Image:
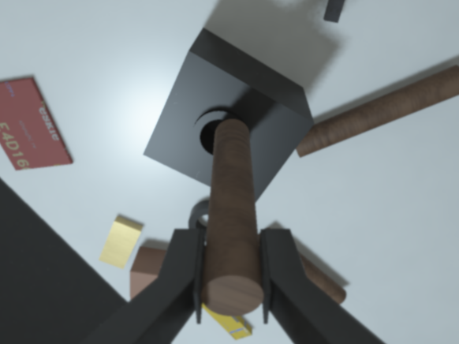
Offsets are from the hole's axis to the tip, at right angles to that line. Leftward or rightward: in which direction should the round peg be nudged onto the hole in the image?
Leftward

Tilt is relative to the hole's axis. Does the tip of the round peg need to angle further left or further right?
Further right

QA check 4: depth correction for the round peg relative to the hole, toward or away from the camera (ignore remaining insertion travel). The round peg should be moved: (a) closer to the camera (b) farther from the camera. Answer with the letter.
b

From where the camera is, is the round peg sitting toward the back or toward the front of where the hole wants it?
front
